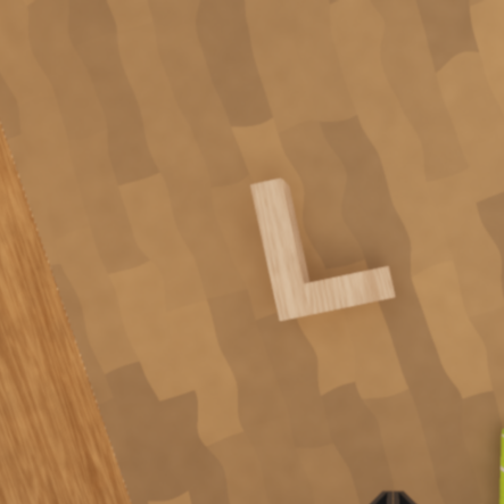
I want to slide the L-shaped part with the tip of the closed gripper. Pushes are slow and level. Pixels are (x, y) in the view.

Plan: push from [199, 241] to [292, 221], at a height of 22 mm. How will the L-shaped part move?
It slides, and turns clockwise by about 20° (seen from above).
